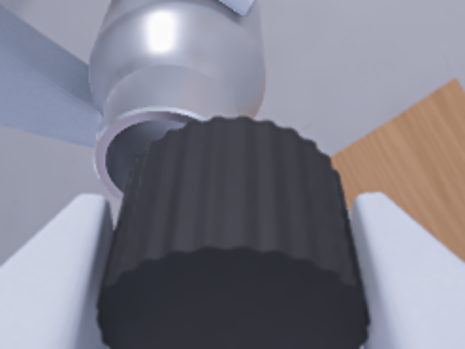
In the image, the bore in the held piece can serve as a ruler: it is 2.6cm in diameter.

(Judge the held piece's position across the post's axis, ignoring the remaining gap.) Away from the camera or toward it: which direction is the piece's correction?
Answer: Away from the camera.
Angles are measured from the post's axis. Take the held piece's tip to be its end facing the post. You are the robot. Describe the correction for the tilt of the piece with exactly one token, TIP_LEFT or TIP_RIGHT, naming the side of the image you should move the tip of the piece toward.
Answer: TIP_LEFT
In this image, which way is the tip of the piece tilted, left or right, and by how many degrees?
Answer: Right, 2 degrees
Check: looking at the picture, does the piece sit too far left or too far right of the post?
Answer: Too far right
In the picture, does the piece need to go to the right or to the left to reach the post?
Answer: It needs to go to the left.
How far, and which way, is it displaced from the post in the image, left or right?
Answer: 11 mm right
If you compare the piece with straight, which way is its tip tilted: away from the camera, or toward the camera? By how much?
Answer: Away from the camera, 3 degrees
